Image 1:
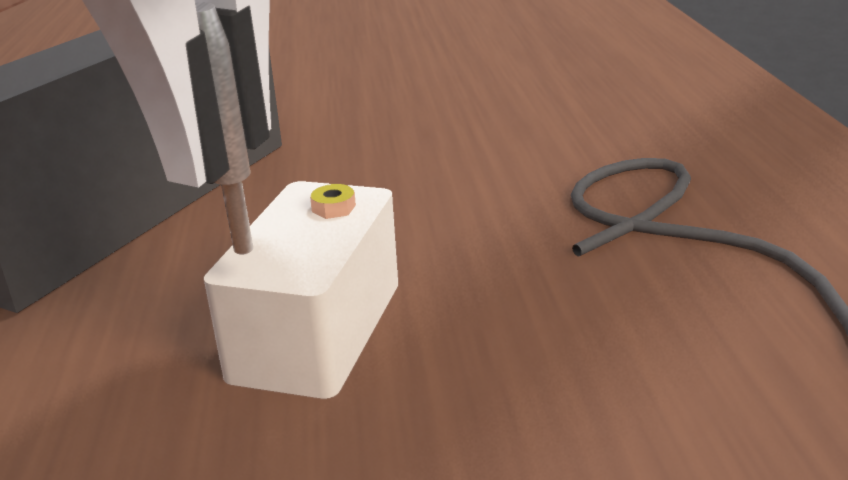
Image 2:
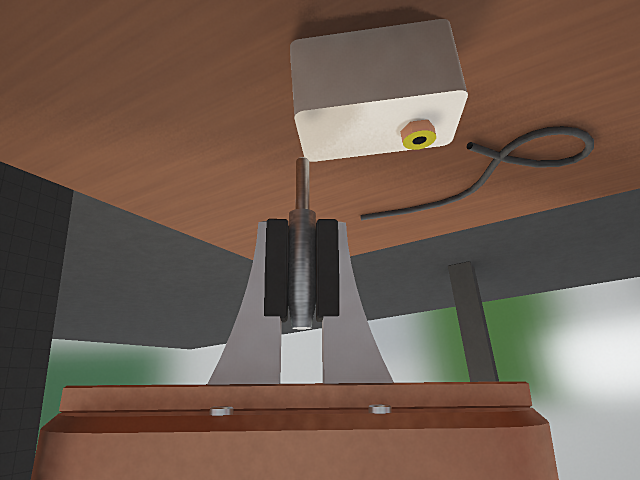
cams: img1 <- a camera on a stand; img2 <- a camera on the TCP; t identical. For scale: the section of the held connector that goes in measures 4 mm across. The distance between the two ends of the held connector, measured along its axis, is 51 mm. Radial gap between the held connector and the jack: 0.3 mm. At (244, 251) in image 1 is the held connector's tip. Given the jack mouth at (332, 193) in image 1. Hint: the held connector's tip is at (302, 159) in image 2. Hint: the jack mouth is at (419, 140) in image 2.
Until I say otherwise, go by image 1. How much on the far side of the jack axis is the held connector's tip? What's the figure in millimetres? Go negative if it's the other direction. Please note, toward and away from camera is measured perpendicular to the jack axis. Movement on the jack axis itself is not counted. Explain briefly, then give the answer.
Image 1: leading end at (244, 251), jack at (332, 193)
Image 2: leading end at (302, 159), jack at (419, 140)
Let g be the gap along the axis, d the offset away from image 1's camera, and s the offset to the right in image 1
s ≈ -20.7 mm
In image 1 it looks -9.9 mm out along the axis: 0.9 g + 0.44 d + 0.02 s = -9.9
In image 2 it looks -34.8 mm across the axis (right is positive): 0.97 d + 0.24 s = -34.8
Solving: g = 4.5 mm, d = -30.8 mm
=> -30.8
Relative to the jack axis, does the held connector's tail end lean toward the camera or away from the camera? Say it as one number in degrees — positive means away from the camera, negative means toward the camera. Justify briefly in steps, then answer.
Leading end at (244, 251)
50 mm back along its center line: (200, 12)
If it were straight, that would be at (202, 5)
The difference has a component of 5.7 px toward the camera
At about 1.46 px/mm, that's 5.7 / 1.46 = 3.9 mm
Its tail end leans asin(3.9 / 50) = 4° that way, so its leading end points away from the camera
=> -4
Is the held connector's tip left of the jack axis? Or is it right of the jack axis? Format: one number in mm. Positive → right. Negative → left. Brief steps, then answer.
Leading end at (244, 251), jack at (332, 193)
Gap along the axis ≈ 4.6 mm
Pushed straight in, it lands at (247, 270)
Its miss has a component of 94.1 px left
Scale that way ≈ 4.54 px/mm
Offset = 94.1 / 4.54 = 20.7 mm
=> -20.7
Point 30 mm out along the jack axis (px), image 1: (319, 73)
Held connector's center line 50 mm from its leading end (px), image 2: (301, 324)
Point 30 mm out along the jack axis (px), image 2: (436, 228)
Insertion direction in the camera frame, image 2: [-0.08, -0.93, 0.35]
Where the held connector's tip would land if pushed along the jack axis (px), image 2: (301, 146)
